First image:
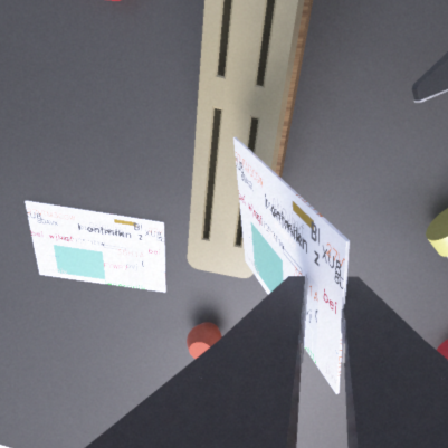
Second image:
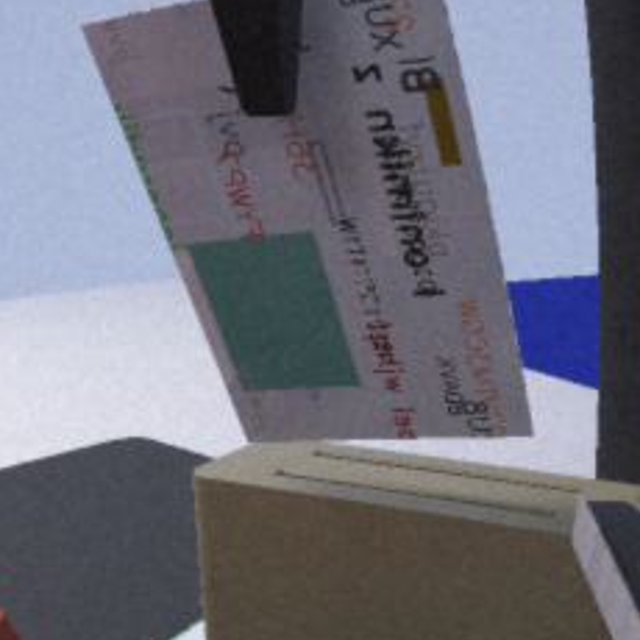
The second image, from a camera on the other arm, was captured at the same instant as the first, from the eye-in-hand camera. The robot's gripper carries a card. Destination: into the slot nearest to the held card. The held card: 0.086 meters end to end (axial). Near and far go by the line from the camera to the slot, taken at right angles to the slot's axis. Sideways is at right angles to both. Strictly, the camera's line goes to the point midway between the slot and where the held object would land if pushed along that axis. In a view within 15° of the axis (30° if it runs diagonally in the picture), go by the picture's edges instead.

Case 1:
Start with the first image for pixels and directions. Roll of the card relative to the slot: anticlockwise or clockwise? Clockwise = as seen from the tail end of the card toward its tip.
Anticlockwise
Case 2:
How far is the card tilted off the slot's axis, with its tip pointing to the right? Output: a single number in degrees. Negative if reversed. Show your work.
Tip at [241, 204]
50 mm back along its center line: [289, 264]
If it were straight, that would be at [214, 259]
The difference has a component of 69.7 px to the right
At about 3.16 px/mm, that's 69.7 / 3.16 = 22.1 mm
Its tail end leans asin(22.1 / 50) = 26° that way, so its tip points to the left
=> -26
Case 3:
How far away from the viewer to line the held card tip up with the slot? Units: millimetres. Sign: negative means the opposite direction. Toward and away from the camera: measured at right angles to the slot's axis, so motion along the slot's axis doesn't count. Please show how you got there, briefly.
The first image: tip at [241, 204], slot at [245, 187]
The second image: tip at [386, 438], slot at [408, 490]
Let g be the gap along the axis, d the offset away from the first image's camera, and s the offset to the right in the first image
s ≈ 1.4 mm
In the first image it looks 7.1 mm out along the axis: 0.34 g + 0.94 d - 0.01 s = 7.1
In the second image it looks 9.4 mm out along the axis: 0.95 g + 0.21 d - 0.22 s = 9.4
Solving: g = 9.3 mm, d = 4.2 mm
=> -4.2
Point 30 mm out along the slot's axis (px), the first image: [232, 212]
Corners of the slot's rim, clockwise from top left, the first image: [251, 117], [258, 119], [240, 246], [234, 245]
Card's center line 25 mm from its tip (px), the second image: [353, 328]
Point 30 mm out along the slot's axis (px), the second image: [406, 326]
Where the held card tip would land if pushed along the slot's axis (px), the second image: [386, 487]
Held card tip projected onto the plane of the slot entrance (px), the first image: [244, 197]
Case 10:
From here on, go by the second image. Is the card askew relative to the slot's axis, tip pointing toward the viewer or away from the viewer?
Away
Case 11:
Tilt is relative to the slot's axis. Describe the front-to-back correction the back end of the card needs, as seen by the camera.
Leaning away from the camera
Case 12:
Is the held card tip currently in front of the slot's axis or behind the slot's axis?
Behind
